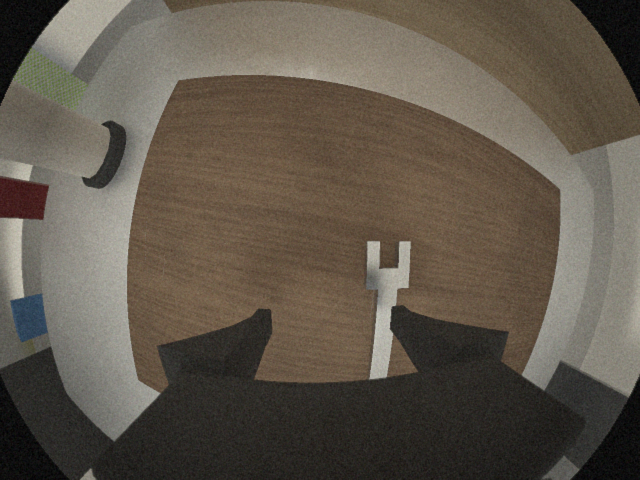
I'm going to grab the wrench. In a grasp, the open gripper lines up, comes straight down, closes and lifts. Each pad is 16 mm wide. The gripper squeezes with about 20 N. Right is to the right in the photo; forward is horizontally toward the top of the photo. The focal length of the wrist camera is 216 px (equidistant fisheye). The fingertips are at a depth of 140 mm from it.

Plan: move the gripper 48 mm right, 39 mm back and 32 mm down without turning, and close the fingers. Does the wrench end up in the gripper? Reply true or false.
true
